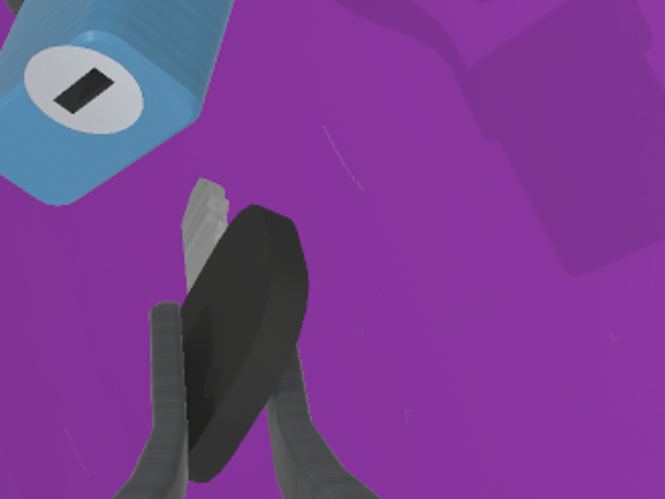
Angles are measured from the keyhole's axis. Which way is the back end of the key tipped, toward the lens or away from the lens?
Toward the lens
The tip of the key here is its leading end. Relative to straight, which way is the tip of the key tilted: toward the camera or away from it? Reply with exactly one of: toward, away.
away
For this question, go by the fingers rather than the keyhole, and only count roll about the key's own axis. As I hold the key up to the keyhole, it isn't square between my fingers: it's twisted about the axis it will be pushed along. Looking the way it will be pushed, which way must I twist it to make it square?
Counterclockwise
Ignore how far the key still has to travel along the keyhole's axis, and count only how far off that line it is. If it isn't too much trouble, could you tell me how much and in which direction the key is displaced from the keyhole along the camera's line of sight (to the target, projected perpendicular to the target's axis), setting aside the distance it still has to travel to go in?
8.2 mm away from the camera
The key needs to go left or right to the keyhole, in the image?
Left
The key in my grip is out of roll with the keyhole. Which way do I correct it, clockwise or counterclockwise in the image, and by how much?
Clockwise, by 15°.
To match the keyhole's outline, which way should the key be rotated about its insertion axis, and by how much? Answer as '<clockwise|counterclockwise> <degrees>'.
clockwise 15
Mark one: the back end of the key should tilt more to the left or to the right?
left
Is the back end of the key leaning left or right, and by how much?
Right, 8°
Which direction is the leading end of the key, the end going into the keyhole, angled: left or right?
left
